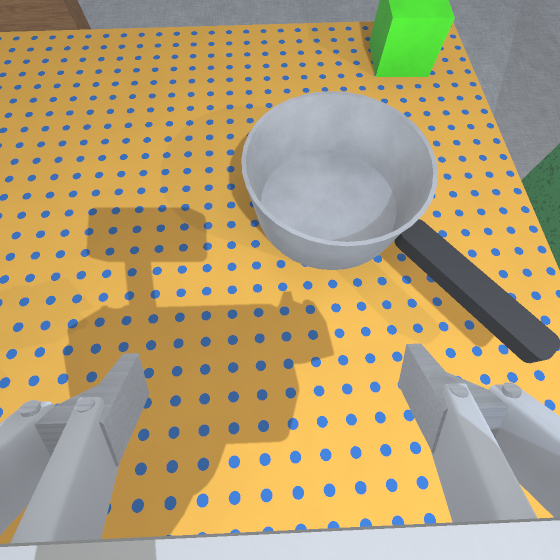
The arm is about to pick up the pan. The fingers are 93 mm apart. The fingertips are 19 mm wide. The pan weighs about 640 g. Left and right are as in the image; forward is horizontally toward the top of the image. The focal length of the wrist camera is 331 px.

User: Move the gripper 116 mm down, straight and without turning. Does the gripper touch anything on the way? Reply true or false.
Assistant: false

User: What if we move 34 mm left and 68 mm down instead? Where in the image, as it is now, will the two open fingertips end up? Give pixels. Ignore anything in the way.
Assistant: (127, 389) and (297, 382)

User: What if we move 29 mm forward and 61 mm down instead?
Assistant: (192, 334) and (357, 328)

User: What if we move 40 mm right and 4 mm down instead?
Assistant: (257, 375) and (504, 366)

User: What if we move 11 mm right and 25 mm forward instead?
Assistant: (183, 308) and (421, 300)

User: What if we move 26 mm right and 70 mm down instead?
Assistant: (237, 389) and (403, 383)

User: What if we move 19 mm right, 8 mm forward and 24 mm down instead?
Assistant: (210, 362) and (422, 355)

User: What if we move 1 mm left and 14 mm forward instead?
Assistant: (147, 334) and (393, 326)

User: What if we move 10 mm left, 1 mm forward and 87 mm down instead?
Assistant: (181, 389) and (334, 384)
